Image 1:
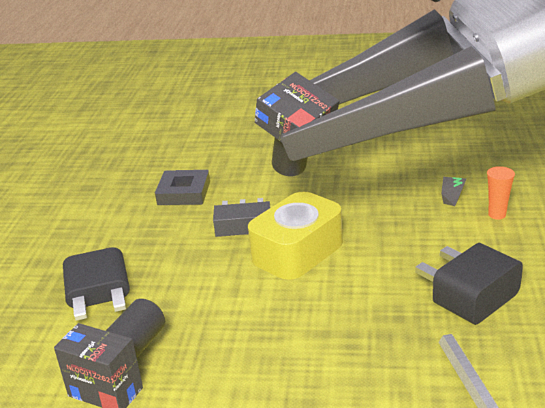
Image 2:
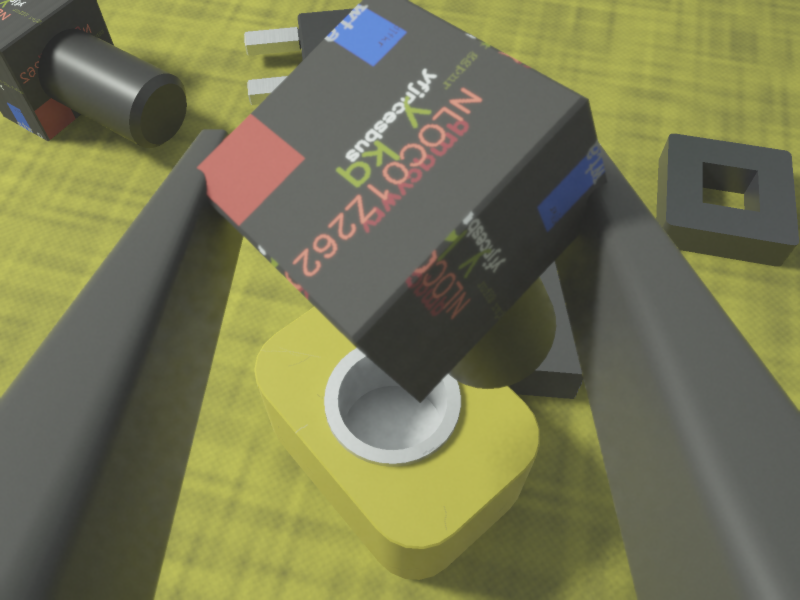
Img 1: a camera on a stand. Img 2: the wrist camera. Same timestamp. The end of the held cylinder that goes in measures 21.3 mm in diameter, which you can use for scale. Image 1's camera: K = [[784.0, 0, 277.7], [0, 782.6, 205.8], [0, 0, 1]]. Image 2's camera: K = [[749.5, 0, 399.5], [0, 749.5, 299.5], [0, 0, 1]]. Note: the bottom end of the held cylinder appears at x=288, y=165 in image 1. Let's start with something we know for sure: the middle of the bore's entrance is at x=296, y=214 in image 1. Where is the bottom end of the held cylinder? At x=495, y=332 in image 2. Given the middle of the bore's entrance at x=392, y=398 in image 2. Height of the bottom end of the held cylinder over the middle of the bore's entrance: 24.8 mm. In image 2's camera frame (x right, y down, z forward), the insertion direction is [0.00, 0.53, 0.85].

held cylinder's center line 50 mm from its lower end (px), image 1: x=297, y=106
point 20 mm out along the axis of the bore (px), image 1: x=294, y=185
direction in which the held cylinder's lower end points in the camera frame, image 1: [-0.09, 0.62, 0.78]
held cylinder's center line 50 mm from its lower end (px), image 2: x=386, y=170
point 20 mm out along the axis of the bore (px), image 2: x=392, y=349
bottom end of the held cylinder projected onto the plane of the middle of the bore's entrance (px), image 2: x=481, y=394
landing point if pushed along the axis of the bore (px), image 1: x=291, y=199
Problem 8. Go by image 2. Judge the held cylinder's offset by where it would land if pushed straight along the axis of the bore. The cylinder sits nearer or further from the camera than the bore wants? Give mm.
Further, 2.9 mm.
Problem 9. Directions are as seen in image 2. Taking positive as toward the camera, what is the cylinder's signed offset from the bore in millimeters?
-2.9 mm
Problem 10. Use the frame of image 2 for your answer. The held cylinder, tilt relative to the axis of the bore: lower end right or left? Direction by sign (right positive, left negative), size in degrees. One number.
20
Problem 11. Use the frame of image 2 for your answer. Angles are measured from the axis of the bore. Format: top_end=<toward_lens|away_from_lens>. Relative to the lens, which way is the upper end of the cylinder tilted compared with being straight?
top_end=toward_lens
